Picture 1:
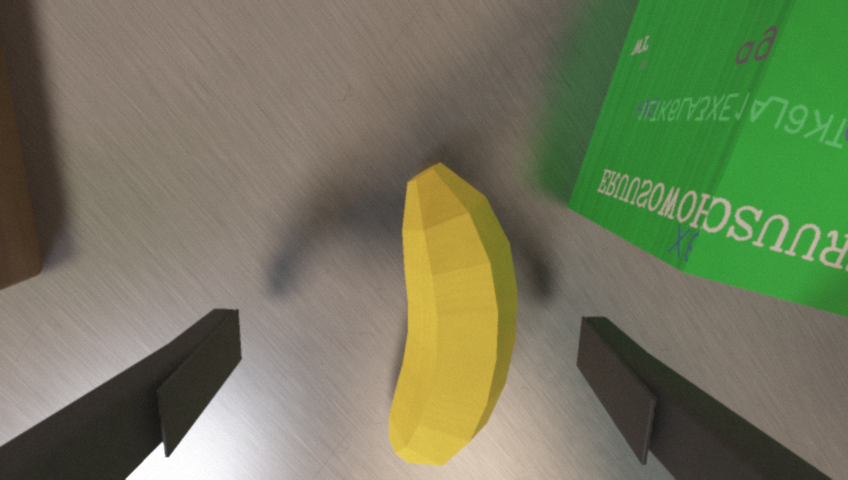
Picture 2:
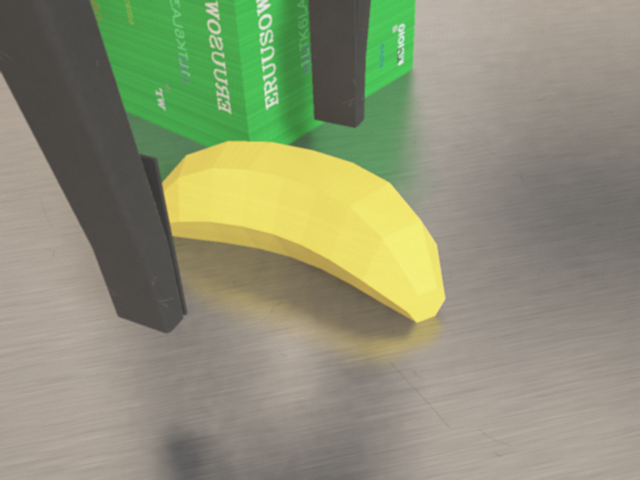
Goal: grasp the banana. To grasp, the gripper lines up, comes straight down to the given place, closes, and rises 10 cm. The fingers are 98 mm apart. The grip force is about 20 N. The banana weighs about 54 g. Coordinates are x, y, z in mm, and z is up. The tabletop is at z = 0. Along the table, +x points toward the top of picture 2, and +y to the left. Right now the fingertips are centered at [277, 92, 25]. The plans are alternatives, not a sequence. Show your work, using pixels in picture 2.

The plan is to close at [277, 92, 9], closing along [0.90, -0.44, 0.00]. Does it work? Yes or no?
Open fingertips: [171, 351] and [335, 165]
Their height above the table: 9 mm
Way in: clear.
The fingers overlap it by 20 mm from their tips.
Width at the pads: 33 mm
Once gripped, the pads press on it about 5° from head-on.
Weight: about 54 g
Center of mass: [296, 212], 3 mm horizontally from the middle of where it's gripped
The pads can hold that.
Answer: Yes

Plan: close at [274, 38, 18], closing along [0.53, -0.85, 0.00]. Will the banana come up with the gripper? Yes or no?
Open fingertips: [303, 284] and [569, 169]
Their height above the table: 18 mm
Way in: clear.
The fingers overlap it by 9 mm from their tips.
They meet a corner or a slope.
That's too steep for friction to hold.
Answer: No

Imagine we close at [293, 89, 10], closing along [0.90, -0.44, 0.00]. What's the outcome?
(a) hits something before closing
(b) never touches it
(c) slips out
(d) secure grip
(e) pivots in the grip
Open fingertips: [191, 306] and [342, 140]
Their height above the table: 10 mm
Way in: clear.
The fingers overlap it by 19 mm from their tips.
Width at the pads: 34 mm
Once gripped, the pads press on it head-on.
Weight: about 54 g
Center of mass: [296, 212], 11 mm horizontally from the middle of where it's gripped
The pads can hold that.
Answer: d

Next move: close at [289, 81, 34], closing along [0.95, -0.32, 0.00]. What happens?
Open fingertips: [231, 251] and [347, 82]
Their height above the table: 34 mm
Way in: clear.
Between the pads: nothing. They close 4 mm short of it.
Answer: The fingers miss it, and close on air.

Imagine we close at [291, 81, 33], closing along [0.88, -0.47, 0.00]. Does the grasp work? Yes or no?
Open fingertips: [204, 242] and [370, 85]
Their height above the table: 33 mm
Way in: clear.
Between the pads: nothing. They close 4 mm short of it.
Answer: No
